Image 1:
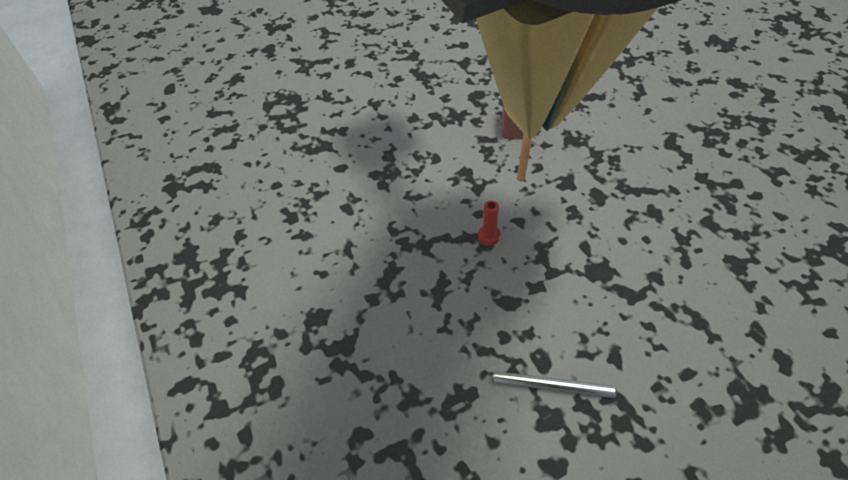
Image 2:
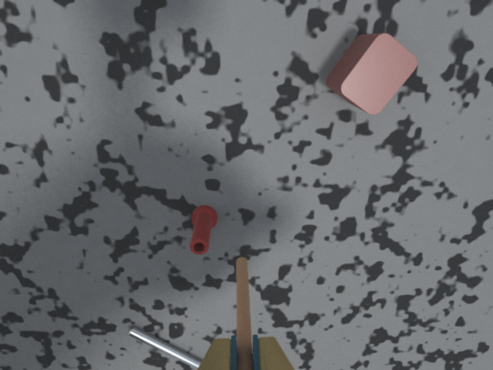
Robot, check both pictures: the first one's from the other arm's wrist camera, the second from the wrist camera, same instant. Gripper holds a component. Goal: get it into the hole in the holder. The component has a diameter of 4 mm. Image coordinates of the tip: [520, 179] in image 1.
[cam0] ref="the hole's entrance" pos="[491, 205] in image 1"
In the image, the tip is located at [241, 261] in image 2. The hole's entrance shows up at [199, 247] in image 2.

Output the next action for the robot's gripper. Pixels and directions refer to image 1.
Shift the component 12.6 mm left and 10.5 mm toward the camera. Then guide it straight in.
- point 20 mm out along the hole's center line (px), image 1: [493, 176]
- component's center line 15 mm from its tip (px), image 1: [524, 156]
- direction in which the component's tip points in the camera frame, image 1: [0.03, 0.60, 0.80]
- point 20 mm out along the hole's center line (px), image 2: [192, 282]
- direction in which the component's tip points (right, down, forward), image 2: [-0.03, -0.42, 0.91]
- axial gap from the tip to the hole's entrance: 9.0 mm
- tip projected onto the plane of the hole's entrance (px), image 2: [241, 246]
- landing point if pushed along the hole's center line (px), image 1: [519, 192]
